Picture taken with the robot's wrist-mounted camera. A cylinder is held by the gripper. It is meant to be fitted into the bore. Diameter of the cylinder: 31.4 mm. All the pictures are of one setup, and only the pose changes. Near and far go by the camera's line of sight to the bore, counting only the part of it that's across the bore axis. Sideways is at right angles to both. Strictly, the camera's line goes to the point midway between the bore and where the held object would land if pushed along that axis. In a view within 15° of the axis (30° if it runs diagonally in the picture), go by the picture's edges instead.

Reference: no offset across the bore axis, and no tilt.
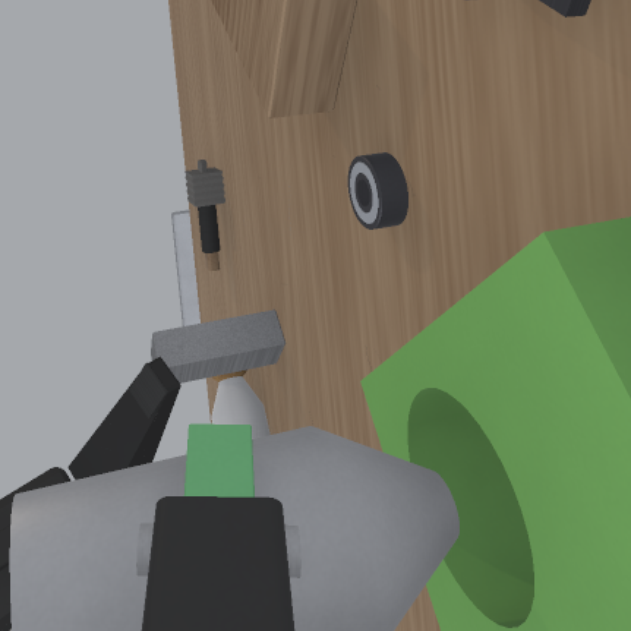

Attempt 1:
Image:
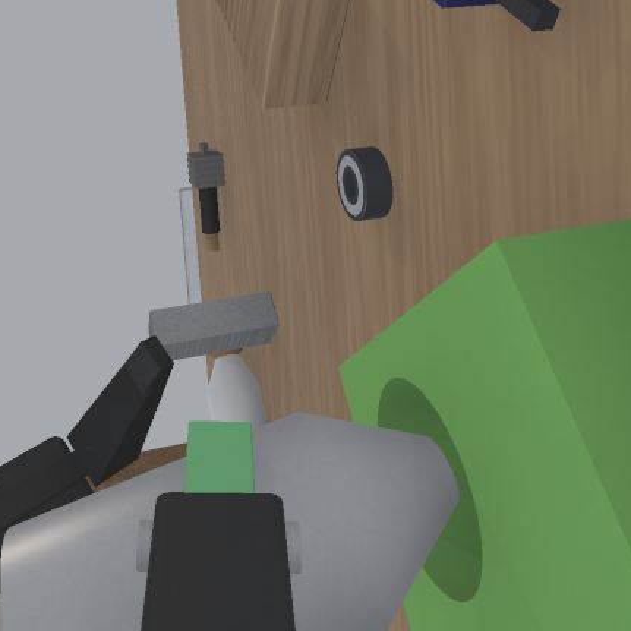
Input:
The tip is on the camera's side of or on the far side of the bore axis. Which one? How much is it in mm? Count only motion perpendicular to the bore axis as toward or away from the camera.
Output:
Camera's side, 11.2 mm
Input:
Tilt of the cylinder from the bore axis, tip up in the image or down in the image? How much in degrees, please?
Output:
Up, 8.8°
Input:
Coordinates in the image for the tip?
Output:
(440, 468)
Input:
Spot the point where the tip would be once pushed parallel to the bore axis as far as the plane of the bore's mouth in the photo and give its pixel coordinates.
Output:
(446, 467)
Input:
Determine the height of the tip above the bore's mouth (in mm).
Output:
1.1 mm

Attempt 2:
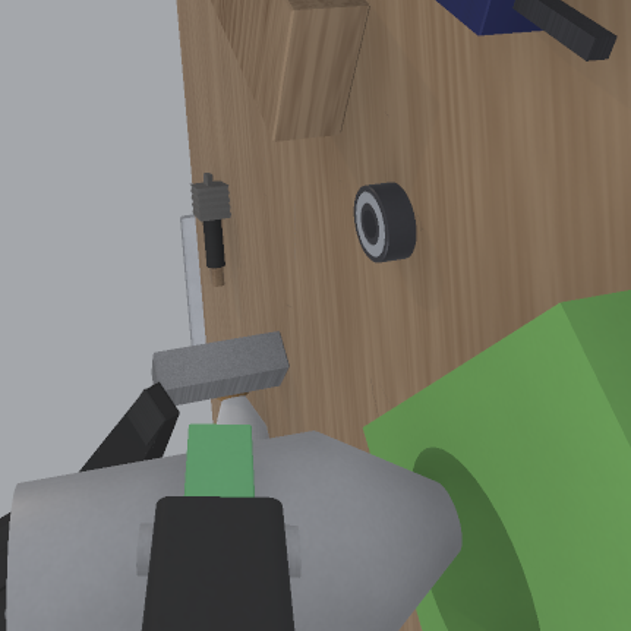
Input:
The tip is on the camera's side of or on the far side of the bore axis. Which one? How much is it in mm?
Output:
Far side, 0.7 mm
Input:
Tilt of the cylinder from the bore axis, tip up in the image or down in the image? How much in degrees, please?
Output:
Down, 1.5°
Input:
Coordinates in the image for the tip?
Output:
(444, 516)
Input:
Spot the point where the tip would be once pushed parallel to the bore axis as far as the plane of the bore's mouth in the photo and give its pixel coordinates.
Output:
(446, 516)
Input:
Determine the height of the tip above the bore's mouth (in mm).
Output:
0.3 mm

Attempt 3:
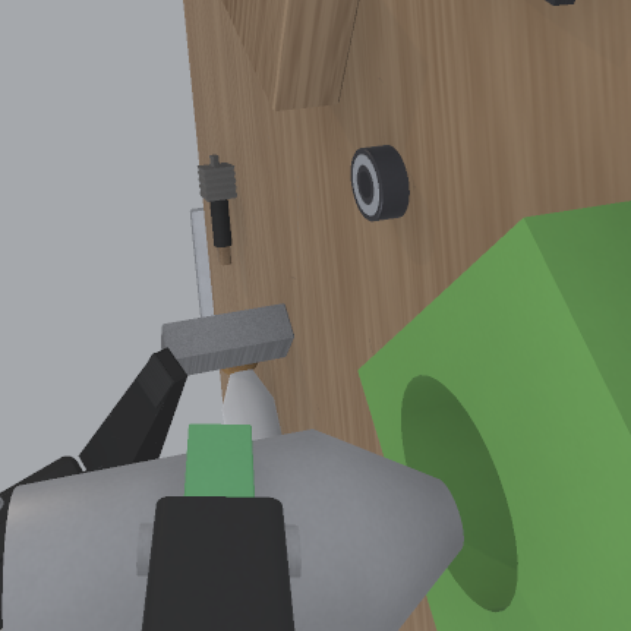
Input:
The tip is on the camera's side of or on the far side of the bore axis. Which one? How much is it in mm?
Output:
Camera's side, 1.9 mm
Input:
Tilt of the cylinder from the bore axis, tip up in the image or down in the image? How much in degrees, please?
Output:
Down, 1.2°
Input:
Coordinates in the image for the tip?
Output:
(446, 513)
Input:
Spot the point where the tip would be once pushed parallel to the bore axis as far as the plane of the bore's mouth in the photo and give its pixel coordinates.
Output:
(464, 509)
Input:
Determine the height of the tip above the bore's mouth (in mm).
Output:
3.1 mm

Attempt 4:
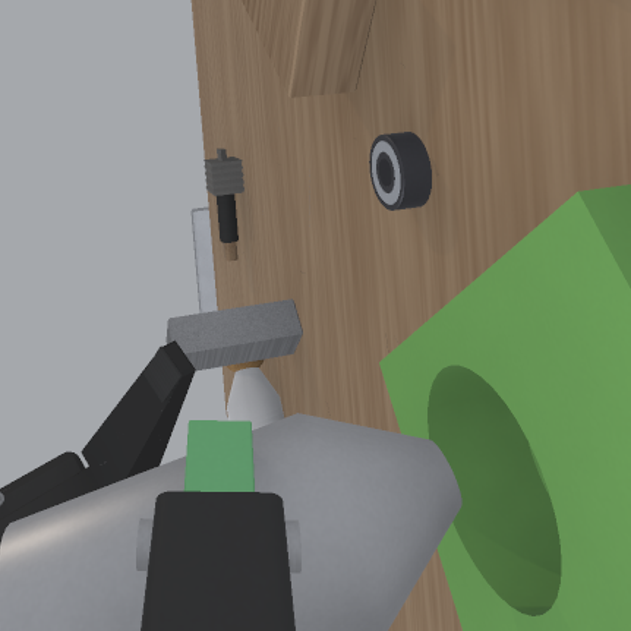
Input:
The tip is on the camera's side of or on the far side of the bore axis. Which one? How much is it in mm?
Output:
Far side, 1.5 mm
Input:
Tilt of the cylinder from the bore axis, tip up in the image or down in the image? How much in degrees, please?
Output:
Up, 8.2°
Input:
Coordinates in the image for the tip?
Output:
(443, 473)
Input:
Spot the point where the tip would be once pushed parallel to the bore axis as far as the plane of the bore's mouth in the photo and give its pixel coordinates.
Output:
(474, 466)
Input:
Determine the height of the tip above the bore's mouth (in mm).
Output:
5.5 mm

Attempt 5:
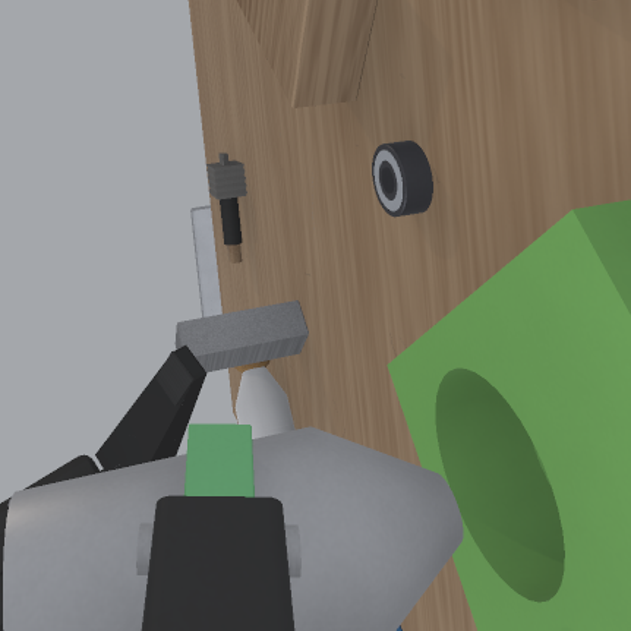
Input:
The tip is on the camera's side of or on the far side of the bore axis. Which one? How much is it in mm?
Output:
Camera's side, 1.3 mm
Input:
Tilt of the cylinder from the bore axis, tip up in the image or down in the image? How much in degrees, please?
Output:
Down, 0.5°
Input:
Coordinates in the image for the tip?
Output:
(446, 507)
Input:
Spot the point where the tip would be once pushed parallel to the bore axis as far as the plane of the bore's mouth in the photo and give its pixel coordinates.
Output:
(500, 493)
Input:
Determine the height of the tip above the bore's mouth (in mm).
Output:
9.9 mm

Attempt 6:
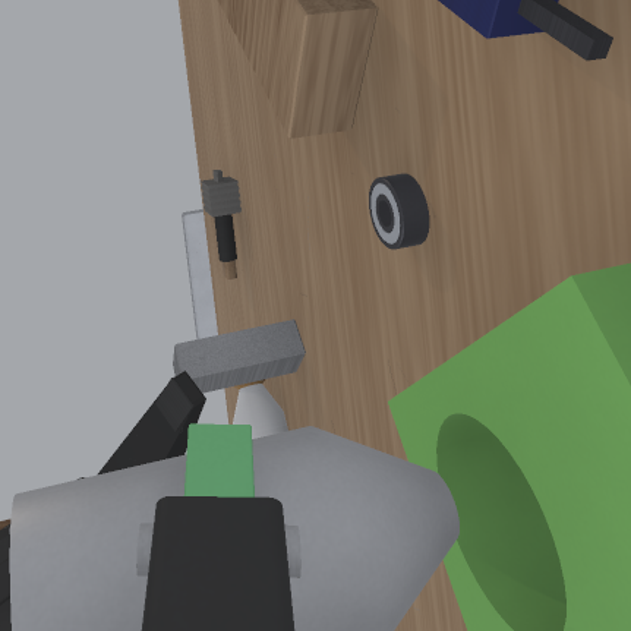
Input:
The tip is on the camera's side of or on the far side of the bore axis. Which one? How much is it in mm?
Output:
Camera's side, 6.6 mm
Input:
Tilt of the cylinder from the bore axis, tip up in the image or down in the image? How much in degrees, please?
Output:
Down, 0.6°
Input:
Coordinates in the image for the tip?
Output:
(441, 504)
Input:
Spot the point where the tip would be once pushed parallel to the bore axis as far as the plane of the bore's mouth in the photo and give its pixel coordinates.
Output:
(497, 488)
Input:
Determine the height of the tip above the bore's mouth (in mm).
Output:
10.5 mm

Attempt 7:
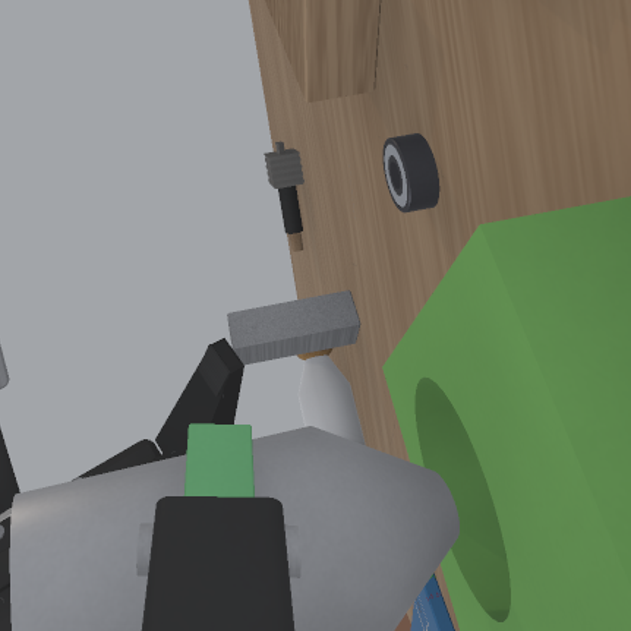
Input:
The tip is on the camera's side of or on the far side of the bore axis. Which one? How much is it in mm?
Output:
Far side, 2.4 mm
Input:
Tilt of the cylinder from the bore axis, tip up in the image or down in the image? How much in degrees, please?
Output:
Up, 2.6°
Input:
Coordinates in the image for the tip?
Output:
(441, 504)
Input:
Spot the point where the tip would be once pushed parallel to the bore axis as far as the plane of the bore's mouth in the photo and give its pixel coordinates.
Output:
(455, 501)
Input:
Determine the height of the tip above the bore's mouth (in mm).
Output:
2.4 mm
